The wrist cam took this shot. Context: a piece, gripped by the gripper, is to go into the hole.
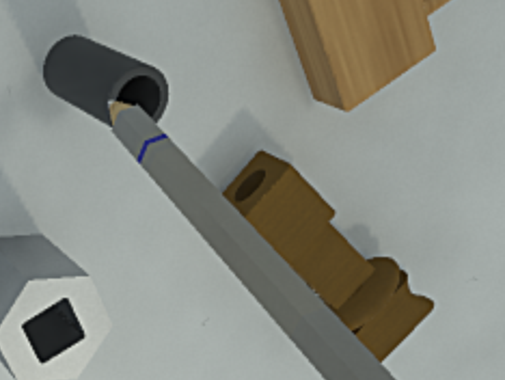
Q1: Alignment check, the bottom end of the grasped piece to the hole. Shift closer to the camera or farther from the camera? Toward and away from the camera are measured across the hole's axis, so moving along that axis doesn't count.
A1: Farther
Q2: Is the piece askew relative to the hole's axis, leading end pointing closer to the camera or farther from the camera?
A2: Closer
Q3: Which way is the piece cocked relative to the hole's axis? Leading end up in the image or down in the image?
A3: Up
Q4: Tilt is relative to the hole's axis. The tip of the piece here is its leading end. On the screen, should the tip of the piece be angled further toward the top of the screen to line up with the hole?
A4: No
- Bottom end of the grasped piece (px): (110, 101)
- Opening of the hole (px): (138, 100)
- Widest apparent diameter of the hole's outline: 53 px
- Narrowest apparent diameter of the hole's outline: 42 px
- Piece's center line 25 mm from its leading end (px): (156, 153)
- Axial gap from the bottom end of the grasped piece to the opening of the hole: 4.3 mm
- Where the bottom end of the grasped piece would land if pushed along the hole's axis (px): (101, 97)
